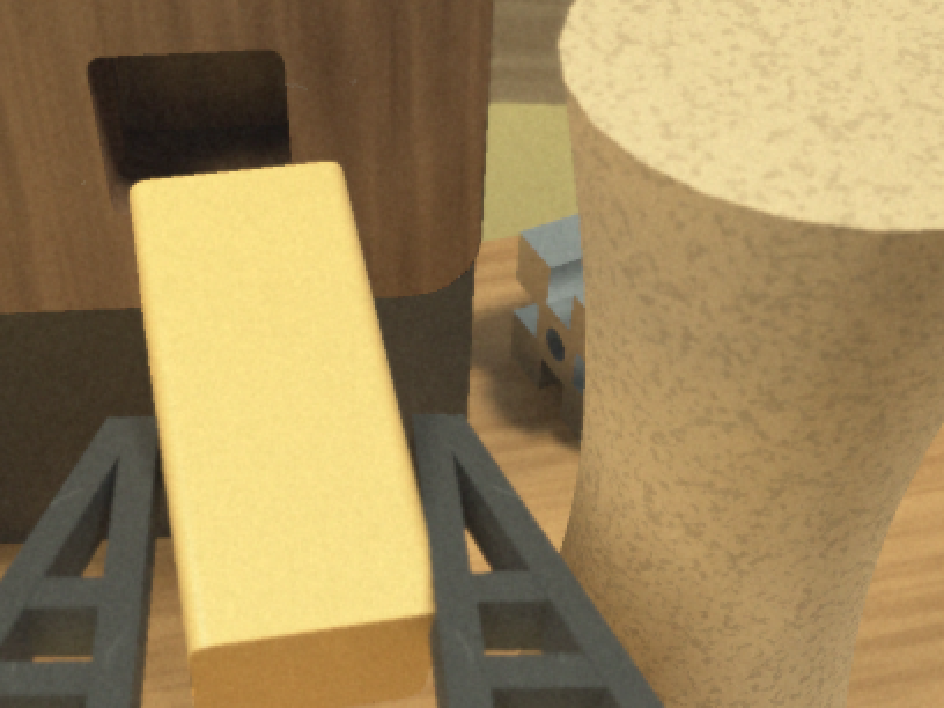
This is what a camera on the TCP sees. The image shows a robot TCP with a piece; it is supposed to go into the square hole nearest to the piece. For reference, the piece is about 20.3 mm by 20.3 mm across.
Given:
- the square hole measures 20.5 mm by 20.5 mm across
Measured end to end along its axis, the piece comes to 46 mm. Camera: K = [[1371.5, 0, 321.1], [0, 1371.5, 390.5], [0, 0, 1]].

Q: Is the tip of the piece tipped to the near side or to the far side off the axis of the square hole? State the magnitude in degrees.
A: Near side, 13°
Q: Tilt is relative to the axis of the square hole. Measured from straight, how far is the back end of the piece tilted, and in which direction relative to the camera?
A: 13°, away from the camera
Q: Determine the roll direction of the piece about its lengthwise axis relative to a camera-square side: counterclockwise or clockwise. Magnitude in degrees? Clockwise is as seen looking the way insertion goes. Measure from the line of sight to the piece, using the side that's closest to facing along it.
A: Clockwise, 6°
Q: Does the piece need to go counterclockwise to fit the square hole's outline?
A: Yes
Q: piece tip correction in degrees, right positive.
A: 11
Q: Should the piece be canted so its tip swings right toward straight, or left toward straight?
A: Right
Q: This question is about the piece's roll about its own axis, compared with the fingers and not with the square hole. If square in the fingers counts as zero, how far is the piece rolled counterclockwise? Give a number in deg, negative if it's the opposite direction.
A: -2
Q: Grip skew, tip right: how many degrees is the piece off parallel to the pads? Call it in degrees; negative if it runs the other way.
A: -9
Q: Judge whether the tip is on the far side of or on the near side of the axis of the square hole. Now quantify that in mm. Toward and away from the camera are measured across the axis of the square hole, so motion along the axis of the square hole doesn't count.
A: 0 mm
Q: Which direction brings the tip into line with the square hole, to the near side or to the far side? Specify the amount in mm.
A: 0 mm
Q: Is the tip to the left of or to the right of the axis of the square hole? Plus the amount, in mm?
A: Right, 5 mm
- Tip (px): [237, 237]
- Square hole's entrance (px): [194, 137]
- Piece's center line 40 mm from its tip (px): [304, 611]
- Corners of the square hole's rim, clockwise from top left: [83, 57], [283, 48], [295, 209], [113, 216]
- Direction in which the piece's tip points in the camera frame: [-0.17, -0.85, 0.50]
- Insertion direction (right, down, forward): [-0.01, -0.71, 0.71]
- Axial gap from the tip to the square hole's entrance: 16 mm
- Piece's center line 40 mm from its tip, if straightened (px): [222, 557]
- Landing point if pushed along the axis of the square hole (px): [242, 142]
